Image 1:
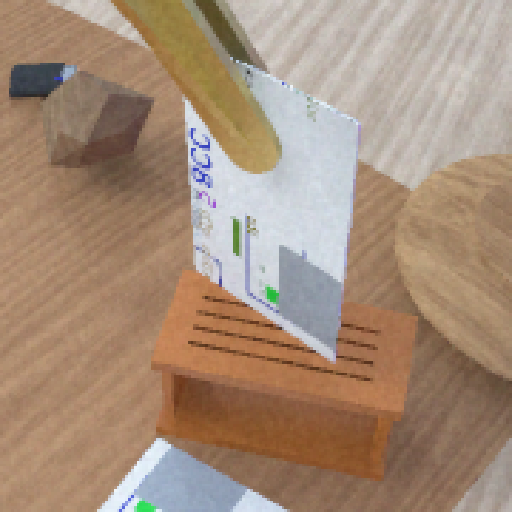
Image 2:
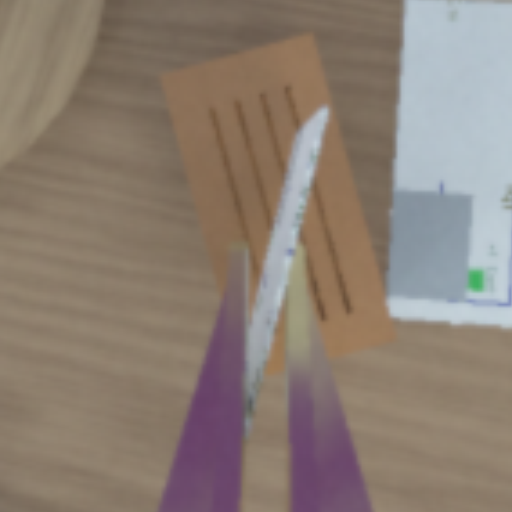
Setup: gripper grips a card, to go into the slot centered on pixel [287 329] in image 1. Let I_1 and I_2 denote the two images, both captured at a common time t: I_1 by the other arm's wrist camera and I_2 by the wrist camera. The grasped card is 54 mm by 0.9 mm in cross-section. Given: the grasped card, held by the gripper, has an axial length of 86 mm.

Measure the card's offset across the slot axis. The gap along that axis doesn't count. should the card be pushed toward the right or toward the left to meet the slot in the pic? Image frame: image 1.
toward the right
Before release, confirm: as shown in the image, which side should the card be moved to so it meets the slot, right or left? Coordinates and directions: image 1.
Right
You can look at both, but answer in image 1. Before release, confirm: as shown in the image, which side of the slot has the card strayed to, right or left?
Left
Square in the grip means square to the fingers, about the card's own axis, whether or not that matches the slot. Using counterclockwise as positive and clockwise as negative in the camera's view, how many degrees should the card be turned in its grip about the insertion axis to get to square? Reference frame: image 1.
+14°
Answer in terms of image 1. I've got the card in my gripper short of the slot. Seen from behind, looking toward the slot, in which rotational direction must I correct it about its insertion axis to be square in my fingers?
Counter-clockwise
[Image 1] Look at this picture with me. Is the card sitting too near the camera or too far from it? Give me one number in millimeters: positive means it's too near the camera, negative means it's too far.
-2.4 mm
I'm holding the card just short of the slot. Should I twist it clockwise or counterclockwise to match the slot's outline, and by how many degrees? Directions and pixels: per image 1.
Counterclockwise, 29 degrees.
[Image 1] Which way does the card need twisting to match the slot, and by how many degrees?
Counterclockwise, 29°
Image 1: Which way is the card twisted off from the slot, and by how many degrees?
Clockwise, 29°
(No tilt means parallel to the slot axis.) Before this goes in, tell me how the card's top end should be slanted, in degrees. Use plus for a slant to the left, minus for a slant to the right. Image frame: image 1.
-2°
